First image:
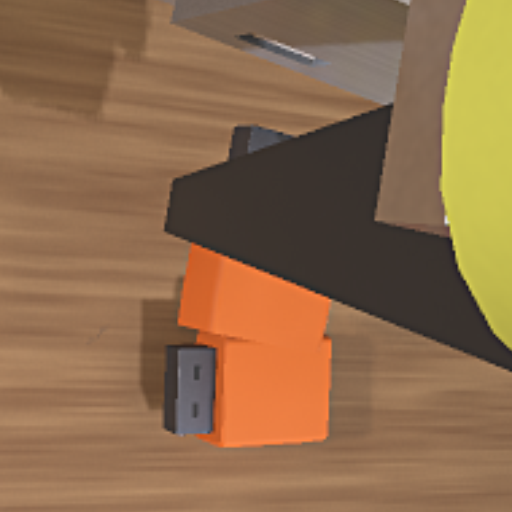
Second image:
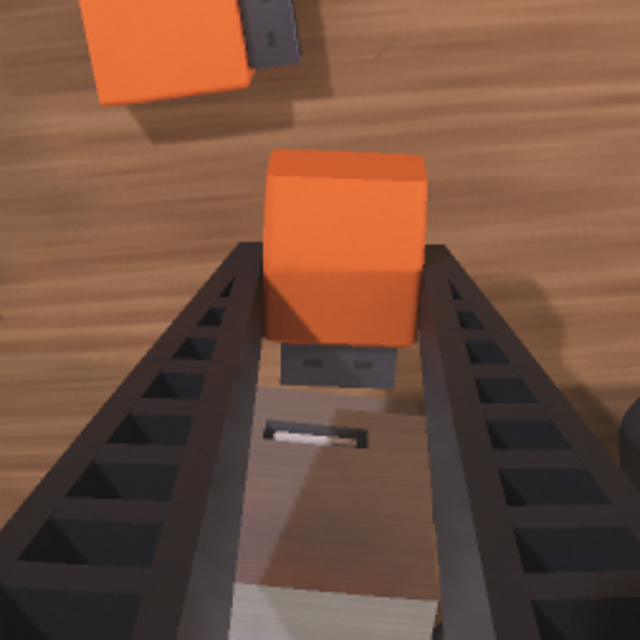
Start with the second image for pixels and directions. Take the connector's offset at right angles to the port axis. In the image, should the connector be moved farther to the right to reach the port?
No
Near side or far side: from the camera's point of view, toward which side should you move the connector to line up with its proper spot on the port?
Far side
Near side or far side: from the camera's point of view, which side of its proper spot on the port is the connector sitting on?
Near side
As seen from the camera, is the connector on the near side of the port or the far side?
near
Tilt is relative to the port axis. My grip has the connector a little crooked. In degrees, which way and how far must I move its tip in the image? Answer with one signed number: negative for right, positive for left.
3°
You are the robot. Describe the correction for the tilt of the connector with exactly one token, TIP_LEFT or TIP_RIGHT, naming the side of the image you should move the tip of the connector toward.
TIP_LEFT
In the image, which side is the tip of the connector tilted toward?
Right
